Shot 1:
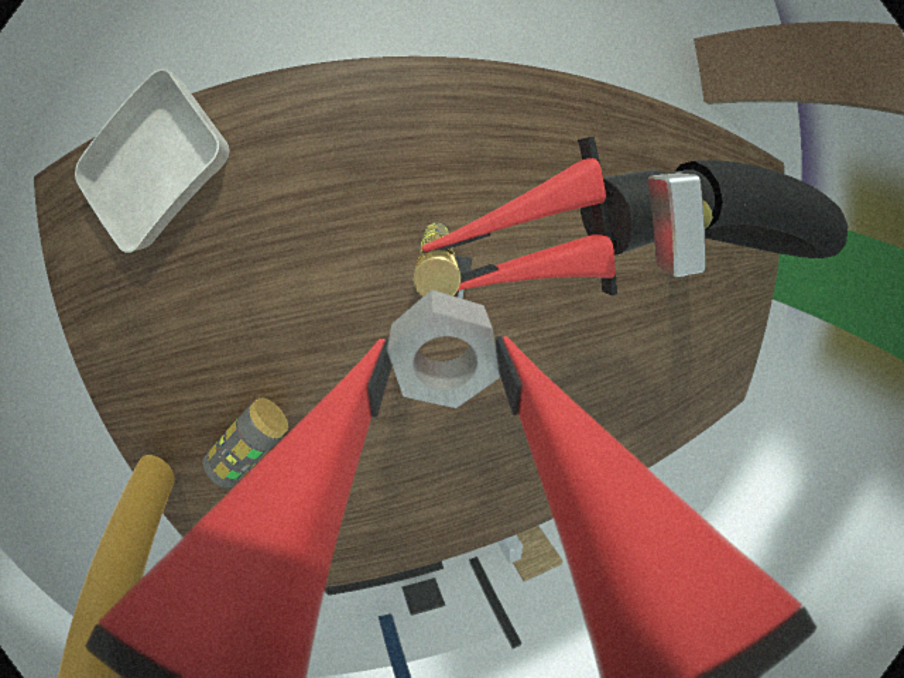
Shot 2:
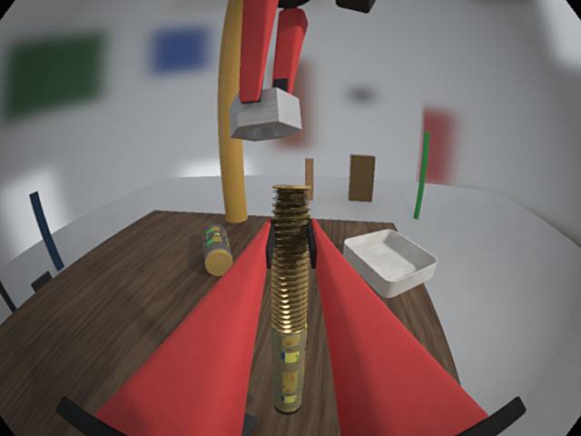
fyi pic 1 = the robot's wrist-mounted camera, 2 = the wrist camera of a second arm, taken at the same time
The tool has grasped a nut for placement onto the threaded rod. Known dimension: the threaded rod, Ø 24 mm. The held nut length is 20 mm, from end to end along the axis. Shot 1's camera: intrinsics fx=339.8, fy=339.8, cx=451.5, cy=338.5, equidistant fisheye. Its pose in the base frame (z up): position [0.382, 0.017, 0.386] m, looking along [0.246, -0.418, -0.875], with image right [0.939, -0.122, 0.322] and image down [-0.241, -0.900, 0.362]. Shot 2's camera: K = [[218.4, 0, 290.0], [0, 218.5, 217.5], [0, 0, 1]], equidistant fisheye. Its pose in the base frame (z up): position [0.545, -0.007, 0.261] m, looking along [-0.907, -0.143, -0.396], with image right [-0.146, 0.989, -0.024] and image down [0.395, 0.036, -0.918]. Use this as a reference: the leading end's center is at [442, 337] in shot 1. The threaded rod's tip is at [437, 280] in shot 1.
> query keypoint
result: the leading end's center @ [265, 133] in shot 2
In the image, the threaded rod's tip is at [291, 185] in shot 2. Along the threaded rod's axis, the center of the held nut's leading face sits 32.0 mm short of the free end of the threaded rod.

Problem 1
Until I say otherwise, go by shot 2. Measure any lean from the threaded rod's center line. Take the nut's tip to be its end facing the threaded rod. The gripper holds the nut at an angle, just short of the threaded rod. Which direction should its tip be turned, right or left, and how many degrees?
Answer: Left, 6 degrees

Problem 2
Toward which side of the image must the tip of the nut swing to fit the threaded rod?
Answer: Left

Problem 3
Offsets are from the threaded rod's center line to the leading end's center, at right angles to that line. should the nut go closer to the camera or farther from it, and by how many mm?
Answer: closer to the camera, 3.6 mm

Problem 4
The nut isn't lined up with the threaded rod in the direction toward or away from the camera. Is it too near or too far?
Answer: Too far

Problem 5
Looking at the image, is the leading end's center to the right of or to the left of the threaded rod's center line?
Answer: Left

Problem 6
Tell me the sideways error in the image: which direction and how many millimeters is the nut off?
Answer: Left, 16.4 mm
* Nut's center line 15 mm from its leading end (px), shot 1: [444, 356]
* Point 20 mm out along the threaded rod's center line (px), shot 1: [437, 291]
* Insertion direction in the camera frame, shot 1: [-0.05, -0.42, 0.91]
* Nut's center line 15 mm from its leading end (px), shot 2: [263, 110]
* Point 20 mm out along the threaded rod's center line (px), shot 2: [292, 151]
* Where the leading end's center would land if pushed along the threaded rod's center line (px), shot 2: [263, 185]
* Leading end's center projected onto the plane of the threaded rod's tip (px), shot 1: [441, 311]
